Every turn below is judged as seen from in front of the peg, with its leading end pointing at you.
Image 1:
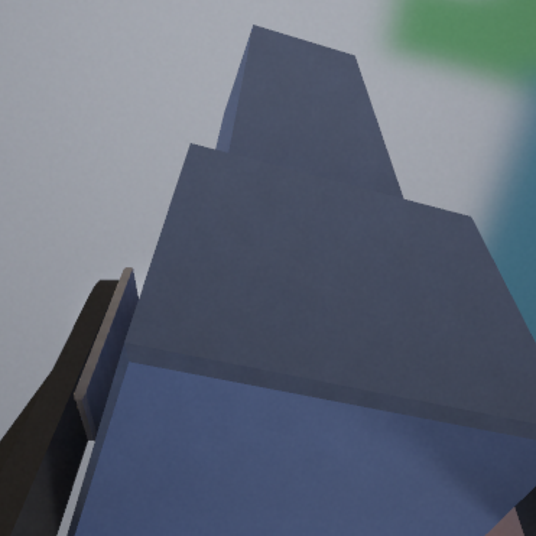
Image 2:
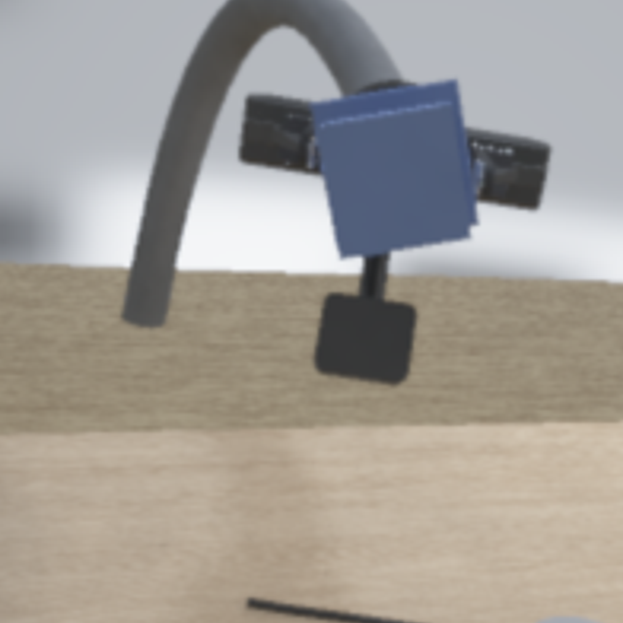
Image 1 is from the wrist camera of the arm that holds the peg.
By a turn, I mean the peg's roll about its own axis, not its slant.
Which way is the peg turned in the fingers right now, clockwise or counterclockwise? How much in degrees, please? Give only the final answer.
counterclockwise, 19 deg
